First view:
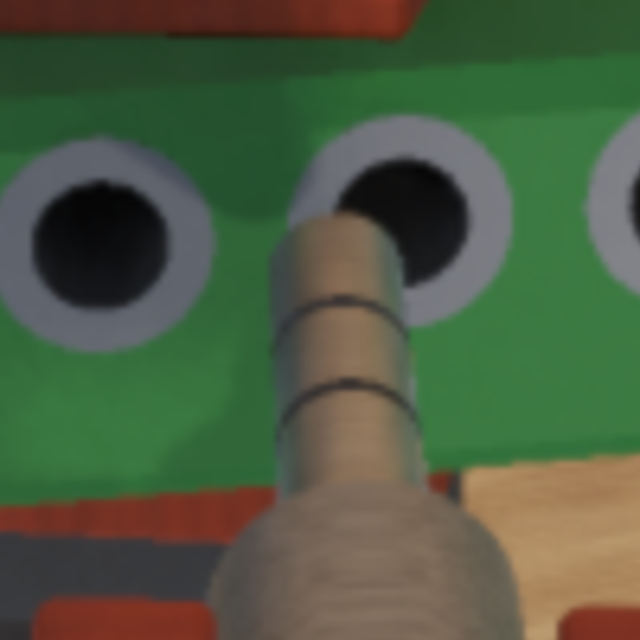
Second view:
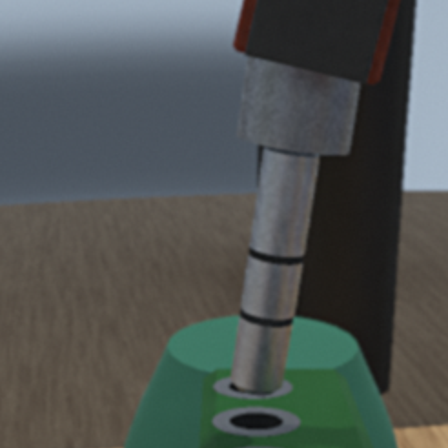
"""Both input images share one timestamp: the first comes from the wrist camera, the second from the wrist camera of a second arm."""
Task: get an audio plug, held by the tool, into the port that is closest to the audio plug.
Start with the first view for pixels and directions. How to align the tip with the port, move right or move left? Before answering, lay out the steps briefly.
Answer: Tip at (333, 262), port at (401, 222)
Gap along the axis ≈ 5.6 mm
Pushed straight in, it lands at (320, 223)
Its miss has a component of 75.9 px left
Scale that way ≈ 20.31 px/mm
Offset = 75.9 / 20.31 = 3.7 mm
Answer: right

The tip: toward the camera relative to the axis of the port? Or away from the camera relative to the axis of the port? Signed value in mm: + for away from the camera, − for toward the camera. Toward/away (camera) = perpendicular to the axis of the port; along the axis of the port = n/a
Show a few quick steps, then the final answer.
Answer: The first view: tip at (333, 262), port at (401, 222)
The second view: tip at (255, 388), port at (256, 421)
Let g be the gap along the axis, d the offset away from the first view's camera, and s the offset to the right in the first view
s ≈ -3.7 mm
In the first view it looks 0.6 mm out along the axis: 0.36 g + 0.93 d + 0.03 s = 0.6
In the second view it looks 4.0 mm out along the axis: 0.94 g + 0.1 d + 0.31 s = 4.0
Solving: g = 5.6 mm, d = -1.4 mm
Answer: -1.4

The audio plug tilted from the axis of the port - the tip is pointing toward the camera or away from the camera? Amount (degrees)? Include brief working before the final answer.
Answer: If it were straight, the audio plug would be seen about 21° from end-on
It's seen about 28° from end-on
Its tail end leans 28 - 21 = 7° away from the camera, so its tip points toward the camera
Answer: toward, 7°
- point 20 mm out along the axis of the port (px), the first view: (459, 376)
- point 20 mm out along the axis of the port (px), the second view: (257, 265)
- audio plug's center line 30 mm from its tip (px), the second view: (293, 143)
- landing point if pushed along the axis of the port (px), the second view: (255, 432)

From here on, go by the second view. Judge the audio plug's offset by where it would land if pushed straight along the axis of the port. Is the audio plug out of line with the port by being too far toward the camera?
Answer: Yes

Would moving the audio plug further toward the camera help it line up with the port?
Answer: No

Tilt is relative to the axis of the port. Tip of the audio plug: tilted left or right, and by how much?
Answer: Left by 8°

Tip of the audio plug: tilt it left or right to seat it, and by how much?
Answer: Right by 8°
